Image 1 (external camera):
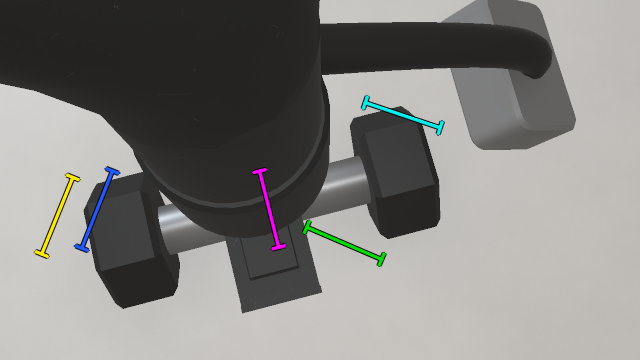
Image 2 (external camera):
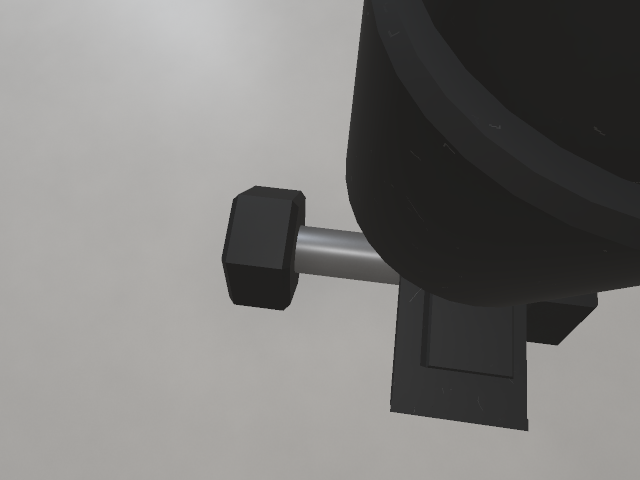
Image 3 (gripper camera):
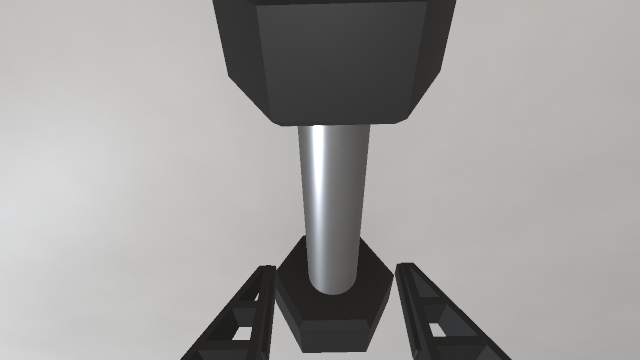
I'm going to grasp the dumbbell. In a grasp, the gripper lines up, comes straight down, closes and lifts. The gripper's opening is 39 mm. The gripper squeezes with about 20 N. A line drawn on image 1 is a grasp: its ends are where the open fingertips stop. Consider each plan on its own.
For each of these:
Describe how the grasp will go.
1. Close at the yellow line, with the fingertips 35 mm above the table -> The fingers miss it, and close on air.
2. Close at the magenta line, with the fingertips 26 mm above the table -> It's held firmly, and lifts cleanly.
